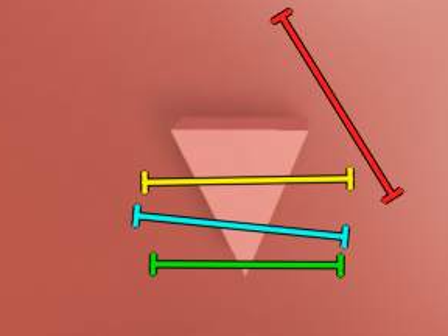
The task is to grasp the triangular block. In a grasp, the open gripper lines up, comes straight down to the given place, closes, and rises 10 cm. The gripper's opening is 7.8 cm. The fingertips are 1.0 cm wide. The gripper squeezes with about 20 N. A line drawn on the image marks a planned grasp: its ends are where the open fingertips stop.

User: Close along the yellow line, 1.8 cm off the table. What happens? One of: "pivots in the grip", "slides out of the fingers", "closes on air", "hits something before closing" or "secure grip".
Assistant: secure grip
